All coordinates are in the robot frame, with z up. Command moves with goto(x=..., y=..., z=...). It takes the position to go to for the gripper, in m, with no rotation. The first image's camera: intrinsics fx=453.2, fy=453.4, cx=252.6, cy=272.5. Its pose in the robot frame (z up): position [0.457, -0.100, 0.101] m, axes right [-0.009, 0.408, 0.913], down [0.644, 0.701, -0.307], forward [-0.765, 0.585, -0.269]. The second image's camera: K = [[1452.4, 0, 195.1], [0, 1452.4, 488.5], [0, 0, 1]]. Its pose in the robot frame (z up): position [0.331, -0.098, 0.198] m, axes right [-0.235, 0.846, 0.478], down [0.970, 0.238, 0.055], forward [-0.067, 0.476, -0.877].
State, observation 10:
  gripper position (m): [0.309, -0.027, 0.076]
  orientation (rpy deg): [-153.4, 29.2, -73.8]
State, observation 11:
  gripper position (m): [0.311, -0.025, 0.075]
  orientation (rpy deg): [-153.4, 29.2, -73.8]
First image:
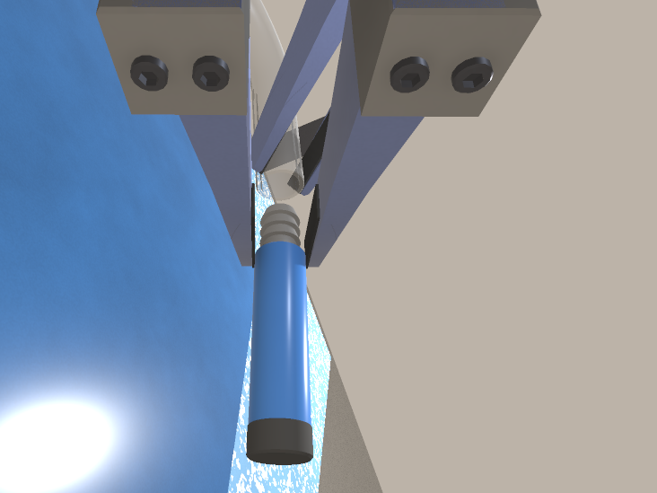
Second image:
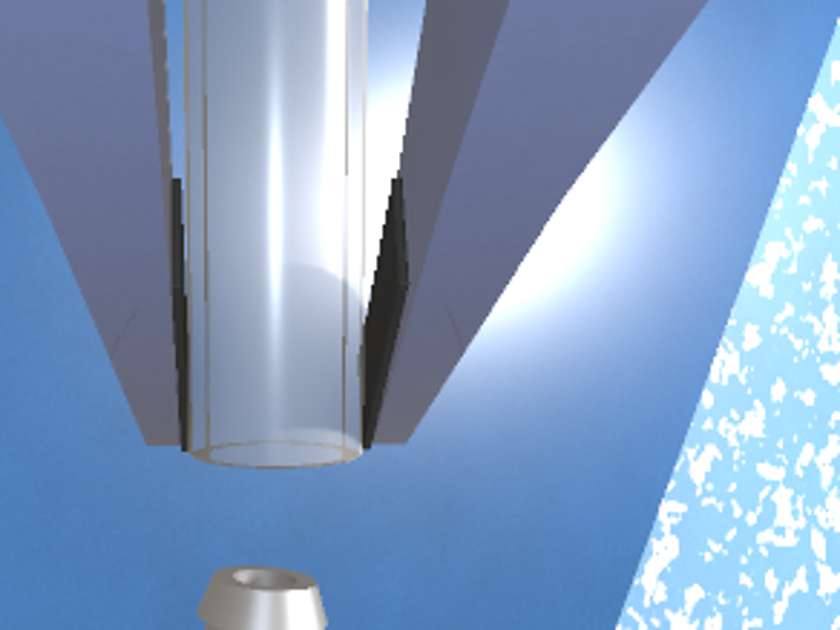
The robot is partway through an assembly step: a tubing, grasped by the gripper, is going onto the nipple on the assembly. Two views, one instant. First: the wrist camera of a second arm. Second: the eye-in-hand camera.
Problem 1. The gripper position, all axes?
[0.311, -0.025, 0.075]

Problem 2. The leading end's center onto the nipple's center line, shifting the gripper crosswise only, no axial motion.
goto(x=0.311, y=-0.025, z=0.075)

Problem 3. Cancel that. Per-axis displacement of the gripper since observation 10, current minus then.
[0.002, 0.002, -0.001]
